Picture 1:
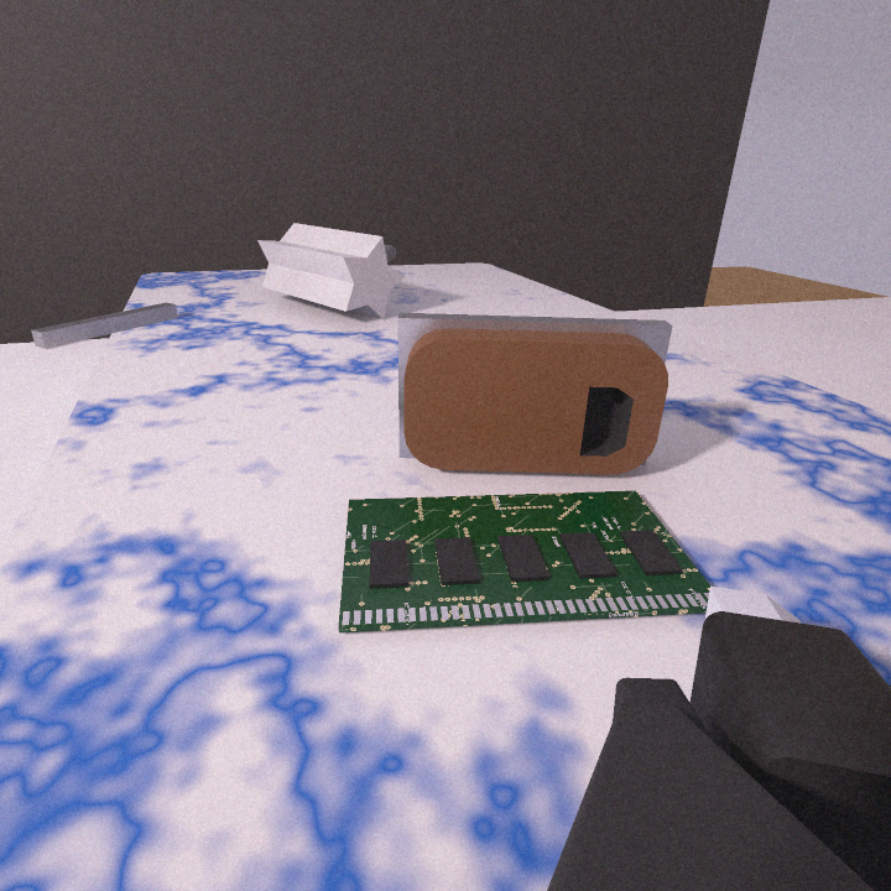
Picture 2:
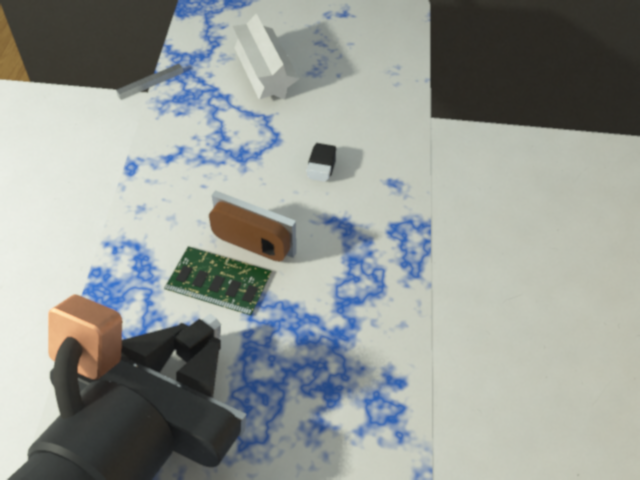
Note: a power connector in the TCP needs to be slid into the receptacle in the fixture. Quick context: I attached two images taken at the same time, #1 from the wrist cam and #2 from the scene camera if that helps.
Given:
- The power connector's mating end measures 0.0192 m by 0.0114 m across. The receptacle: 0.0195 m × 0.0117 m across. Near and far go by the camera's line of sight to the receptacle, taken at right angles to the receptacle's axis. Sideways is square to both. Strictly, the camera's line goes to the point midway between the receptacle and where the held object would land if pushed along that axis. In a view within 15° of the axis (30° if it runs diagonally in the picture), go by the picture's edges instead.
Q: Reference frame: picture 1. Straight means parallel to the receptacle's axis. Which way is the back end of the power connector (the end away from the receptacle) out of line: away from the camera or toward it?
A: Toward it

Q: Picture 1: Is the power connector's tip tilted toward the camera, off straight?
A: No.

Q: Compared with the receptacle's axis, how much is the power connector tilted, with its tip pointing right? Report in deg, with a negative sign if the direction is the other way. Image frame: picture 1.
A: 3

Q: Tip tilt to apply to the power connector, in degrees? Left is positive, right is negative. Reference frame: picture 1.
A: +3°
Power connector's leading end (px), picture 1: x=743, y=655
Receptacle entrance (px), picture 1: x=606, y=422
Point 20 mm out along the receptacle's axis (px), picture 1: x=627, y=457
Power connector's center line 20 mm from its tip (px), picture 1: x=791, y=760
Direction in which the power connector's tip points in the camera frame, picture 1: [0.23, -0.21, 0.95]
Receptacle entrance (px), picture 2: x=267, y=247
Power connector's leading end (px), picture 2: x=215, y=326
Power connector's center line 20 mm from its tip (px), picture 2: x=195, y=341
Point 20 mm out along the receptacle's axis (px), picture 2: x=255, y=266
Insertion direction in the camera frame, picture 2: [0.44, -0.71, 0.55]
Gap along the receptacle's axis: 80 mm
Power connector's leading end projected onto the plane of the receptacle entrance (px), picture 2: x=267, y=247
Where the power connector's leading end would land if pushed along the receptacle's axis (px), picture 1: x=606, y=423
